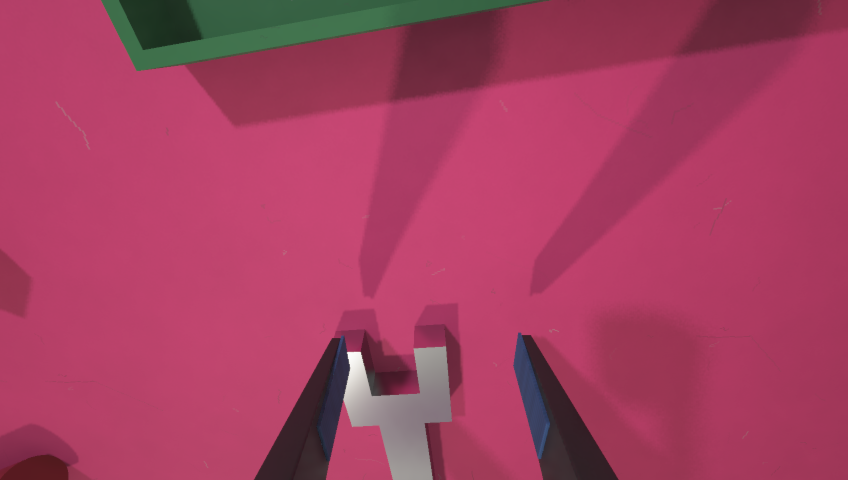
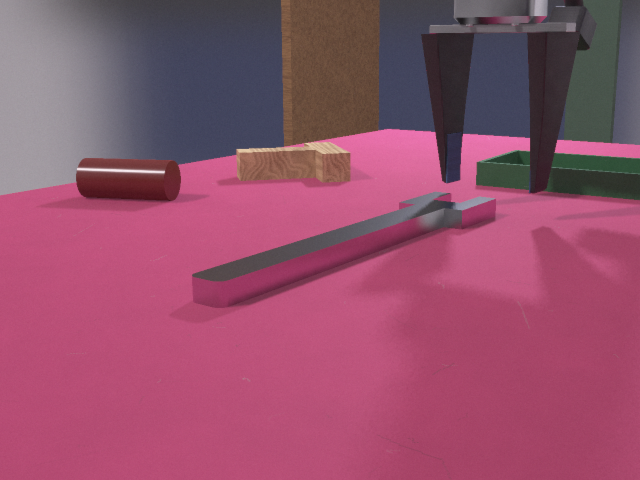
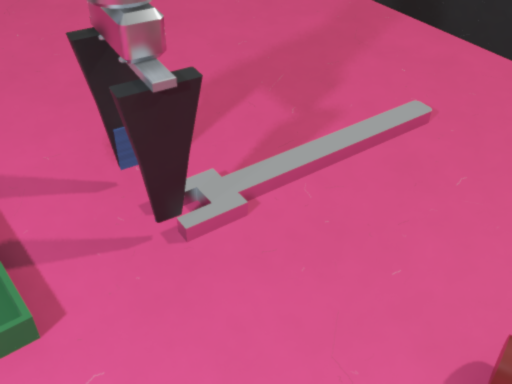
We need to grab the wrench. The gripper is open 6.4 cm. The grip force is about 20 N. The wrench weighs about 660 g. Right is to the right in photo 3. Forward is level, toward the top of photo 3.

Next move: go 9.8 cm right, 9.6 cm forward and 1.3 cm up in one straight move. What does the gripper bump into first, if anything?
Nothing
